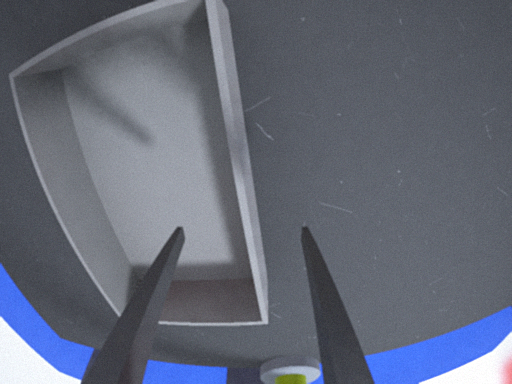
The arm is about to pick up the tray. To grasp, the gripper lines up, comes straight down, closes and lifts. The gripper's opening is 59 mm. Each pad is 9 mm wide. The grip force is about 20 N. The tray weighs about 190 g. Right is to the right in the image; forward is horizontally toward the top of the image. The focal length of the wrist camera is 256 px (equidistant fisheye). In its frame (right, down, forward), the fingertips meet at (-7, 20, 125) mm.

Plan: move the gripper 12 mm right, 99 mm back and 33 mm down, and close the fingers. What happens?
A finger hits the tray on the way in.

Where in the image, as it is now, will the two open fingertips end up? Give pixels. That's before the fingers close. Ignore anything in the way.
(227, 301) and (297, 301)

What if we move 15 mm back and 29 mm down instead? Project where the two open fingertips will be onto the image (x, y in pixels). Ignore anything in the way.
(199, 223) and (292, 223)

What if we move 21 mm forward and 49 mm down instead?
(199, 159) and (293, 157)
